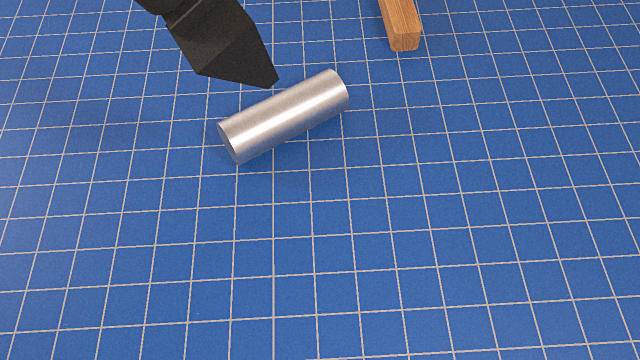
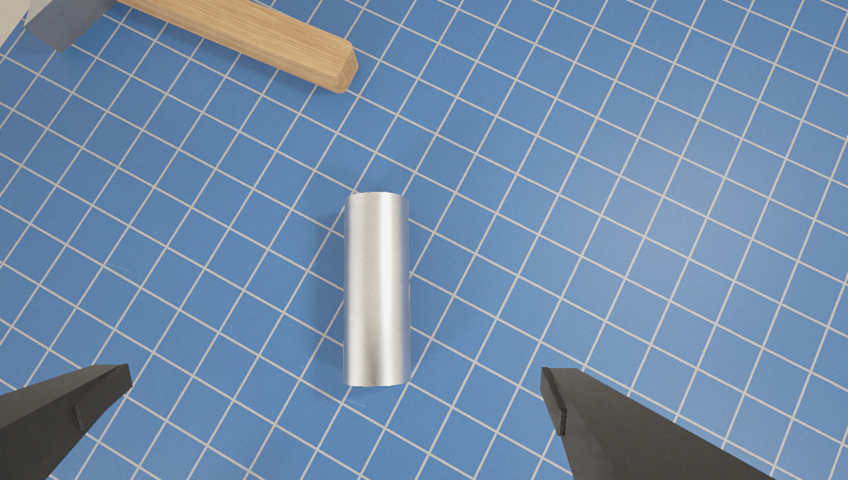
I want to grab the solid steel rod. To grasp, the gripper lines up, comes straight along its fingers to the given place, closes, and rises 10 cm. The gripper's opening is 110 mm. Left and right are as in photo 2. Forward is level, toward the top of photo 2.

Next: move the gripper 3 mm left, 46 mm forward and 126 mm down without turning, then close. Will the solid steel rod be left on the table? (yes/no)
no
